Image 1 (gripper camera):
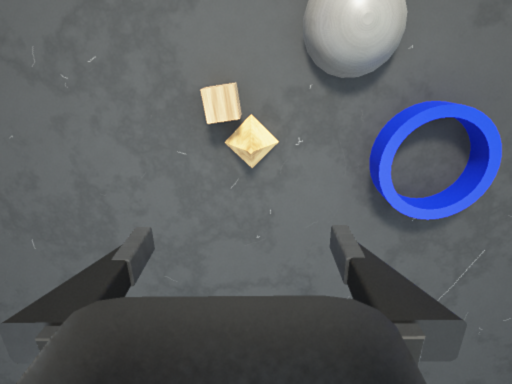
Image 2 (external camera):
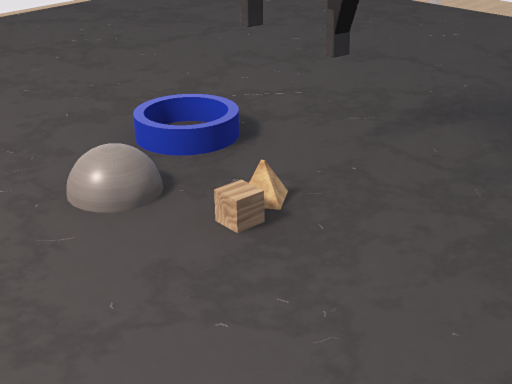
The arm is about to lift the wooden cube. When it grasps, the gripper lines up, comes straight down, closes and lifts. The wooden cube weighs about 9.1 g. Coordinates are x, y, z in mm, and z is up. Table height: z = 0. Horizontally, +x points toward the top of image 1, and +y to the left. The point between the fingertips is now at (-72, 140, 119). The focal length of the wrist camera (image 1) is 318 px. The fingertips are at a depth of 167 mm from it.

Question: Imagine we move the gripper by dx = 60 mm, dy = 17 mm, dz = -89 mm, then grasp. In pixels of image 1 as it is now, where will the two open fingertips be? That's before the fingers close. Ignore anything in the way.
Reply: (158, 103) and (287, 101)

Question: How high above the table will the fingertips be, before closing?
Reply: 30 mm

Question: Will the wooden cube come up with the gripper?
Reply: No.

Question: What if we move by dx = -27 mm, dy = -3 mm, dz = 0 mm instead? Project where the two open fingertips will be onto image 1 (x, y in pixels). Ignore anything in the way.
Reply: (165, 281) and (331, 279)

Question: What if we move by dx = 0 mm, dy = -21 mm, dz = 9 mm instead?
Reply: (191, 247) and (376, 245)

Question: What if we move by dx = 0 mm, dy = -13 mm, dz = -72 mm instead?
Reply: (201, 189) and (327, 187)

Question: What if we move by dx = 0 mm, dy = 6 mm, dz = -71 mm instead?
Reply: (174, 189) and (301, 188)
